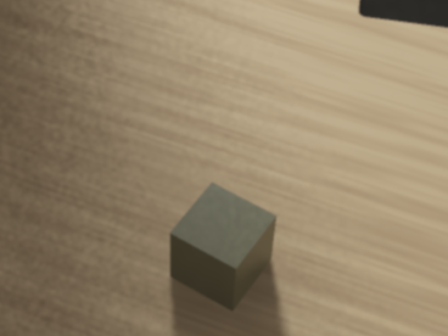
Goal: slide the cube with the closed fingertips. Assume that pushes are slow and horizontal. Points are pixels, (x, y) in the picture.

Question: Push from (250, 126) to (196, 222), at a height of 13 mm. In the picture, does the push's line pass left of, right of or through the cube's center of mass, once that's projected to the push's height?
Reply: Left of it

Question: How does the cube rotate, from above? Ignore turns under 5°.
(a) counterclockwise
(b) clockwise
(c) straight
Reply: a
